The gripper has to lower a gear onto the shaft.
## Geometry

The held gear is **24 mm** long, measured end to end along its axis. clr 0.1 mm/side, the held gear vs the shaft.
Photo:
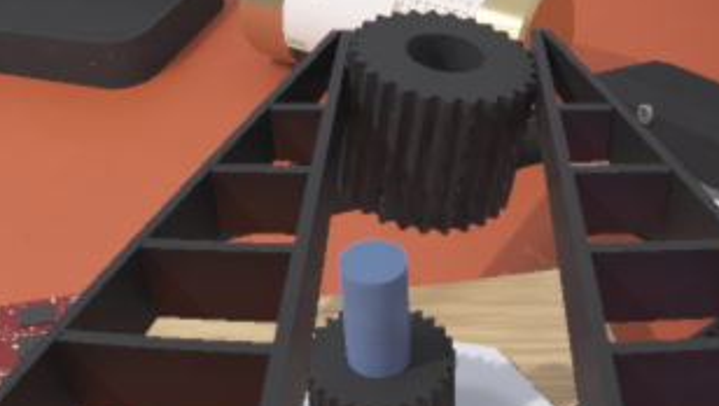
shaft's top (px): (373, 261)
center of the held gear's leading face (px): (422, 178)
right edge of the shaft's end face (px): (407, 260)
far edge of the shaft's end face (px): (373, 239)
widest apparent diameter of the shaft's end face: 69 px
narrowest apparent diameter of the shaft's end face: 44 px
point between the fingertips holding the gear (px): (441, 49)
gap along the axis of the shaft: 17.8 mm
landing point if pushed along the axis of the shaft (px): (423, 259)
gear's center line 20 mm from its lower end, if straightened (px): (421, 73)

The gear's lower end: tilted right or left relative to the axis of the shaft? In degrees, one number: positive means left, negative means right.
+9

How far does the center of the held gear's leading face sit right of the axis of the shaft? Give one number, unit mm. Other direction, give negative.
+9.0

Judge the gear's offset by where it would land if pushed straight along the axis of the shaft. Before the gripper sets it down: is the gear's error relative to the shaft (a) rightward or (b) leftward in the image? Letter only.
a

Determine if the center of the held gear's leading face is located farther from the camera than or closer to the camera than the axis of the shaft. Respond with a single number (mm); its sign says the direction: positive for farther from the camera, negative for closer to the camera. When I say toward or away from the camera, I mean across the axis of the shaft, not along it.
+0.1
